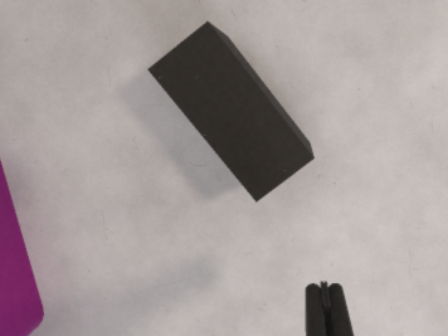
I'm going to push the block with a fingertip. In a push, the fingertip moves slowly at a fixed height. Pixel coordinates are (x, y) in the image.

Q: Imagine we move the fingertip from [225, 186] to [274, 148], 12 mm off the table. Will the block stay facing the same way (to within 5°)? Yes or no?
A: No
